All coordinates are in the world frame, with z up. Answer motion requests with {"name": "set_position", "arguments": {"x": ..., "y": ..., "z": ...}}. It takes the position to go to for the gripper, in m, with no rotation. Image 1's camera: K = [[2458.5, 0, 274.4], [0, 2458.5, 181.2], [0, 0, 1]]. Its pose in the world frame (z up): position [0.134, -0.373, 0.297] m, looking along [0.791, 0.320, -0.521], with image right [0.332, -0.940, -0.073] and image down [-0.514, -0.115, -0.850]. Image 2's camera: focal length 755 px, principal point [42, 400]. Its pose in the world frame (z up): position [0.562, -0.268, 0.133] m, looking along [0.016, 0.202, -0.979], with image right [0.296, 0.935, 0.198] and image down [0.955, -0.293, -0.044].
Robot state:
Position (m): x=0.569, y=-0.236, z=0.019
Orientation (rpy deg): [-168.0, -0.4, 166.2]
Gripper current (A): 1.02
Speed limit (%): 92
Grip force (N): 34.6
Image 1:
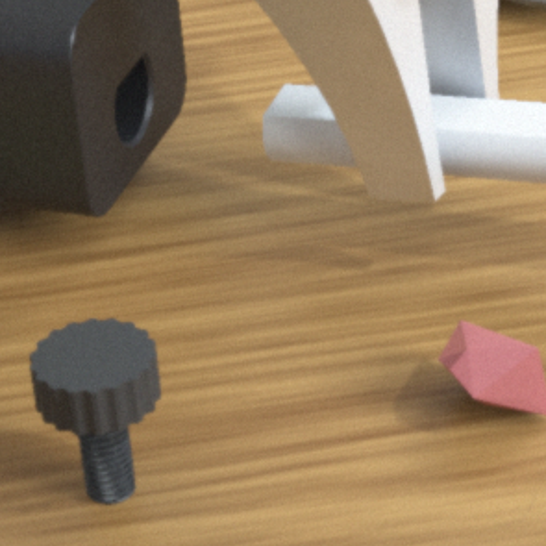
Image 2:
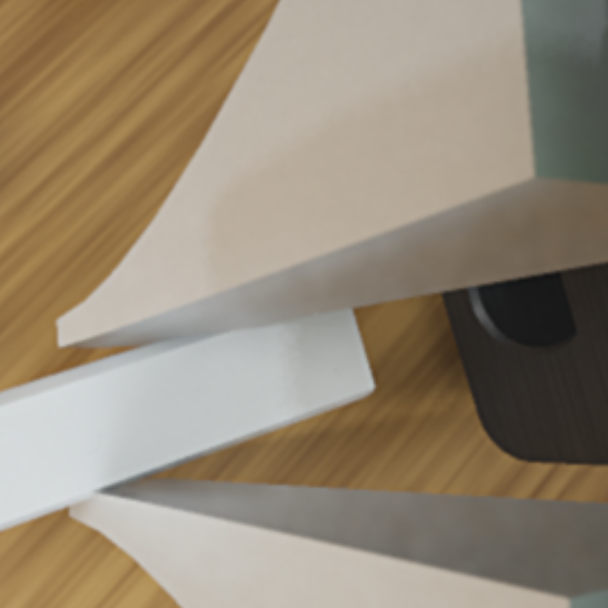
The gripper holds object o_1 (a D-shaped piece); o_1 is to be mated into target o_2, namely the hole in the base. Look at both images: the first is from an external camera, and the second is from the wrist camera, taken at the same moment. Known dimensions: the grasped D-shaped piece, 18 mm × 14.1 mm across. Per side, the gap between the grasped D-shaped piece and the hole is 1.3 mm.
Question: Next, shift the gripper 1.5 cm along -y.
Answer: {"name": "set_position", "arguments": {"x": 0.569, "y": -0.251, "z": 0.019}}
